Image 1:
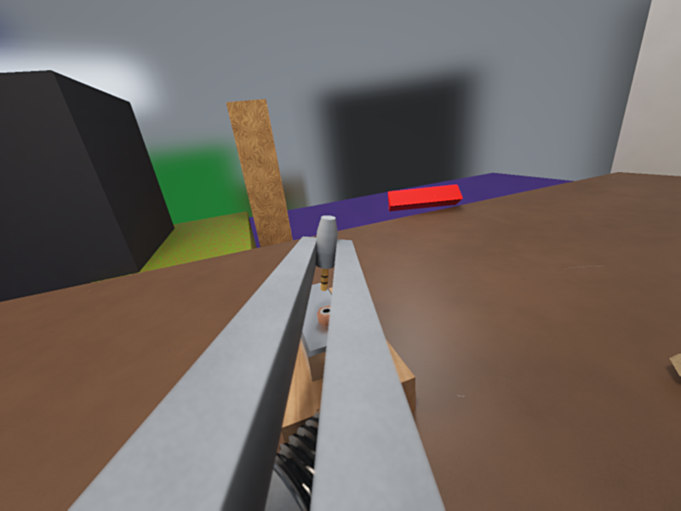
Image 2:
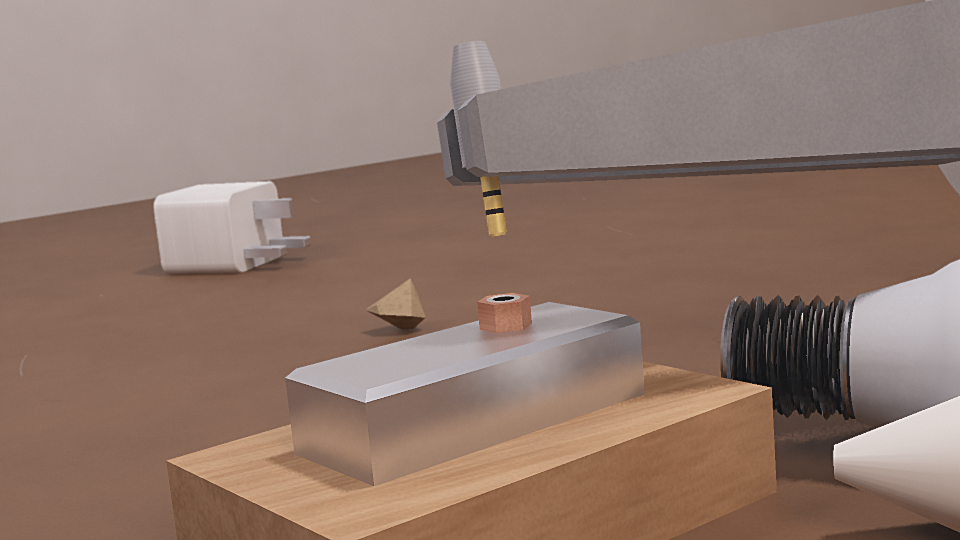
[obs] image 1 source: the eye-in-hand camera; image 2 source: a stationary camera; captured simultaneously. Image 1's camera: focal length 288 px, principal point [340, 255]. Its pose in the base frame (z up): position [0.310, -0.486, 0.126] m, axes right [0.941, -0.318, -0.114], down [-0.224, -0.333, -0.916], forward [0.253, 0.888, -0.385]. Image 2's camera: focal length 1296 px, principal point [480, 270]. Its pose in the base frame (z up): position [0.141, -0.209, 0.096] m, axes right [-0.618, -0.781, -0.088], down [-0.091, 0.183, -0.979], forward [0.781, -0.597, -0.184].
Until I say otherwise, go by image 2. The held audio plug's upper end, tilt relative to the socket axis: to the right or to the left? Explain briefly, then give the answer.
Tip at [498, 235]
30 mm back along its center line: [474, 81]
If it were straight, that would be at [484, 79]
The difference has a component of 10.3 px to the left
At about 5.24 px/mm, that's 10.3 / 5.24 = 2.0 mm
Its upper end leans asin(2.0 / 30) = 4° that way, so its tip points to the right
Final answer: Left
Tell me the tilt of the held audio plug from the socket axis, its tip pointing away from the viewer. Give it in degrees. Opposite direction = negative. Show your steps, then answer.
If it were straight, the held audio plug would be seen about 81° from end-on
It's seen about 91° from end-on
Its upper end leans 91 - 81 = 10° away from the viewer, so its tip points toward the viewer
Final answer: -10
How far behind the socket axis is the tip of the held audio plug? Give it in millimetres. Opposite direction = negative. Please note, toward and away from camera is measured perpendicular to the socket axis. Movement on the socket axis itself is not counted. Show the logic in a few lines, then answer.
Image 2: tip at [498, 235], socket at [503, 298]
Image 1: tip at [323, 290], socket at [326, 310]
Let g be the gap along the axis, d the offset away from image 2's camera, and s the offset to the right in image 2
s ≈ 0.1 mm
In image 2 it looks 12.2 mm out along the axis: 0.98 g + 0.21 d = 12.2
In image 1 it looks 0.3 mm across the axis (right is positive): 0.89 d - 0.46 s = 0.3
Solving: g = 12.4 mm, d = 0.4 mm
Final answer: 0.4
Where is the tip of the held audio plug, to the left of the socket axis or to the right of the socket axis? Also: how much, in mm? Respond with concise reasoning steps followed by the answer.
Tip at [498, 235], socket at [503, 298]
Gap along the axis ≈ 12.4 mm
Pushed straight in, it lands at [503, 298]
Its miss has a component of 0.4 px to the right
Scale that way ≈ 5.14 px/mm
Offset = 0.4 / 5.14 = 0.1 mm
Final answer: Right, 0.1 mm
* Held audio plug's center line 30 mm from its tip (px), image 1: [327, 232]
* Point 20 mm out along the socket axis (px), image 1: [321, 276]
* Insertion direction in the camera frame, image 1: [0.11, 0.92, 0.38]
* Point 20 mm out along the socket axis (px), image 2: [494, 197]
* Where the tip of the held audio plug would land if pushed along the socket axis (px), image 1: [327, 311]
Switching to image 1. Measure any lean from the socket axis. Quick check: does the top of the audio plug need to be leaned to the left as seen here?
Yes.
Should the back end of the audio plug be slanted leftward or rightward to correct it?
It should be slanted leftward.
